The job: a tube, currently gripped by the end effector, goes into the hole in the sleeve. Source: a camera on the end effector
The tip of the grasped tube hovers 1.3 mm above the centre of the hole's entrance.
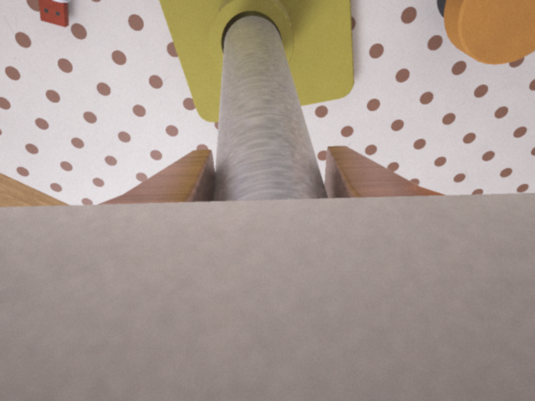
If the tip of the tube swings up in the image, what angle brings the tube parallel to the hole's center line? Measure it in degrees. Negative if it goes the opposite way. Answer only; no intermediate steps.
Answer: -4
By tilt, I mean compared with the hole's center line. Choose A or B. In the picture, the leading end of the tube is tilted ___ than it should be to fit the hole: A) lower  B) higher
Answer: B
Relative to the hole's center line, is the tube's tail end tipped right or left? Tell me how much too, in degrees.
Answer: right, 3°
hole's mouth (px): [251, 44]
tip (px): [253, 47]
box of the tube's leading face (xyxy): [224, 16, 281, 75]
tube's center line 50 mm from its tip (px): [258, 95]
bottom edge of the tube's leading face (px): [253, 75]
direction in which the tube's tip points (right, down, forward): [-0.07, -0.67, 0.74]
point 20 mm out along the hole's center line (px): [250, 57]
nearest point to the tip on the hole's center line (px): [251, 45]
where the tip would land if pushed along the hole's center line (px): [253, 46]
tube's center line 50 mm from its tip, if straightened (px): [249, 86]
